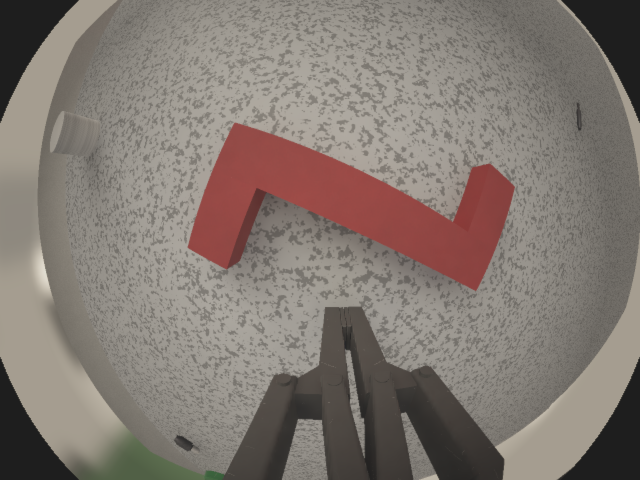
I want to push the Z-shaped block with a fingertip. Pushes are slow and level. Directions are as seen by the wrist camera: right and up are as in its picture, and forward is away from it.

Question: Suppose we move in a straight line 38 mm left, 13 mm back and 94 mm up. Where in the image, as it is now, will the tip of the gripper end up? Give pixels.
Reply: (270, 140)

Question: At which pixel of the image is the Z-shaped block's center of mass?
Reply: (369, 208)

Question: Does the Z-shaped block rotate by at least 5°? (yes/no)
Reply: yes
